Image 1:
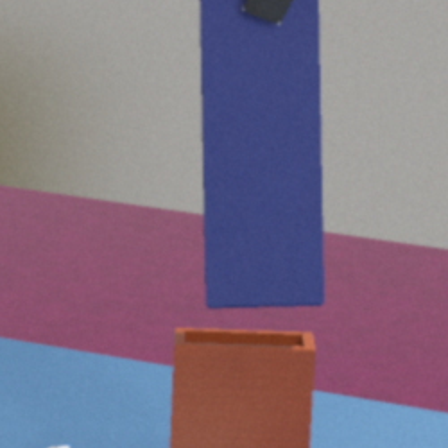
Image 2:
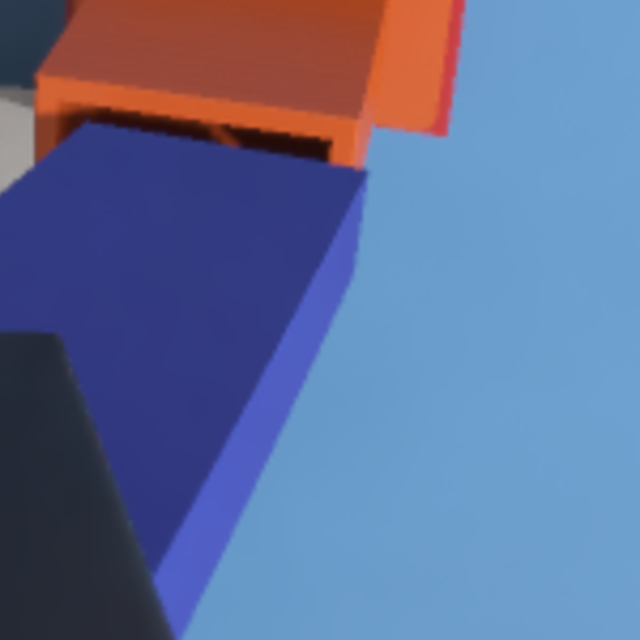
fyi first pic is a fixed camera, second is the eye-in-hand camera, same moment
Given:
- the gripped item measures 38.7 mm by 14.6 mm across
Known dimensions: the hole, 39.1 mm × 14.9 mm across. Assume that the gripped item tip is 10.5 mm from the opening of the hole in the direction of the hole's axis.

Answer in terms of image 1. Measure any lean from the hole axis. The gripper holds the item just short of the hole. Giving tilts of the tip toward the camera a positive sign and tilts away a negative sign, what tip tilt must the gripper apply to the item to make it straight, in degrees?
-11°

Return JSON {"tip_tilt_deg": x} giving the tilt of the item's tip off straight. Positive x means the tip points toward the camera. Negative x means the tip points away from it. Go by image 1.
{"tip_tilt_deg": 11}

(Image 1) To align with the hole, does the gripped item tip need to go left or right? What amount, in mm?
Left, 6 mm

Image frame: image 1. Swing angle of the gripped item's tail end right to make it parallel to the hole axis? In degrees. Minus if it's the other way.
4

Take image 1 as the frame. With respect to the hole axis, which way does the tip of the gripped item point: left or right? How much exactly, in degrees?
Right, 4°

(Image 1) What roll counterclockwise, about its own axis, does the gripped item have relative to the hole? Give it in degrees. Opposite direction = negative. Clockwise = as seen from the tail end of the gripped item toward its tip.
0

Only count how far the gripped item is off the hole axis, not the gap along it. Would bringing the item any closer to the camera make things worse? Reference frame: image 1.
No

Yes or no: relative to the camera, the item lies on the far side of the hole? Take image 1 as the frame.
Yes

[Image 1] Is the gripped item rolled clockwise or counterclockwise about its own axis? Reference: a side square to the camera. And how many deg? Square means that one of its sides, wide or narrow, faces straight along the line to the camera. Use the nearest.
Counterclockwise, 2°
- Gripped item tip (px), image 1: [264, 306]
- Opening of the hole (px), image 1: [244, 338]
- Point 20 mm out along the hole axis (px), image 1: [247, 279]
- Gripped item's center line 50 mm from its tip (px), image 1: [261, 154]
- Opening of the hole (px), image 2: [190, 166]
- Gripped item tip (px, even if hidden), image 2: [221, 195]
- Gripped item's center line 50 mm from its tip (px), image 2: [121, 322]
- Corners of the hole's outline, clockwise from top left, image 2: [57, 100], [332, 139], [321, 233], [54, 192]
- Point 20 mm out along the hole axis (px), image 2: [161, 235]
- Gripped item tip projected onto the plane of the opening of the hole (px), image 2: [234, 160]
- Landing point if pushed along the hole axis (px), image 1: [262, 337]

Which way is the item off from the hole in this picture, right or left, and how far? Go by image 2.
Right, 5 mm

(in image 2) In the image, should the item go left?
Yes
